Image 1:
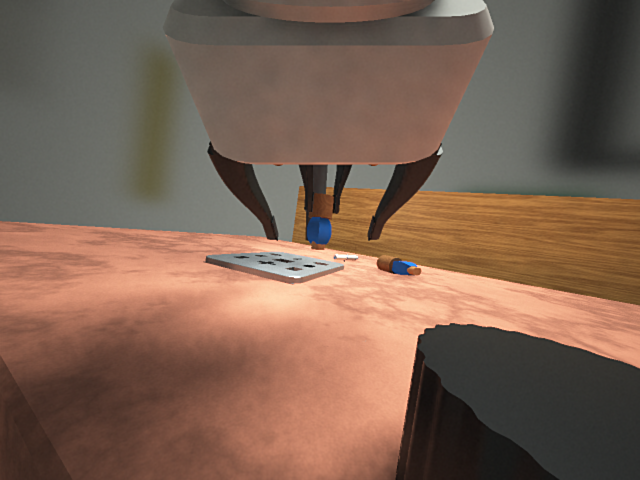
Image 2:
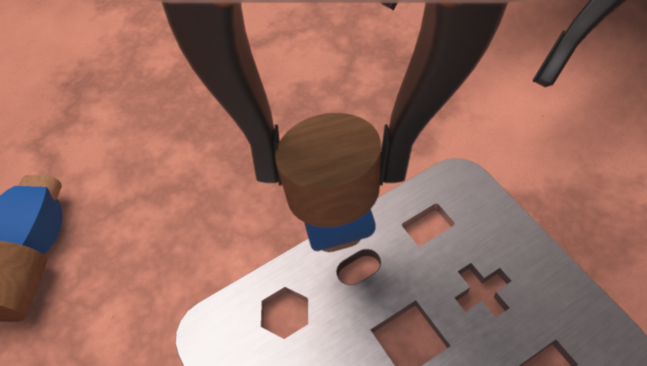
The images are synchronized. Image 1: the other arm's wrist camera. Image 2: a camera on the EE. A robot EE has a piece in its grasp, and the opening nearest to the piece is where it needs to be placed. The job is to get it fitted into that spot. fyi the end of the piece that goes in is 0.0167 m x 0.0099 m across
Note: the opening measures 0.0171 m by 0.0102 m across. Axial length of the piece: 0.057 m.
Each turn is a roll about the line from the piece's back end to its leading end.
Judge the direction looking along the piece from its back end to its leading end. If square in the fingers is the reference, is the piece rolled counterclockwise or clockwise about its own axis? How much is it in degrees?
counterclockwise, 15°
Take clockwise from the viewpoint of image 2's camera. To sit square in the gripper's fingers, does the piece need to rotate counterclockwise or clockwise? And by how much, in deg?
clockwise, 15°
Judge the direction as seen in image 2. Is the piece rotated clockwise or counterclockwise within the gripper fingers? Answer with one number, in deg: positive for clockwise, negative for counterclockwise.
-15
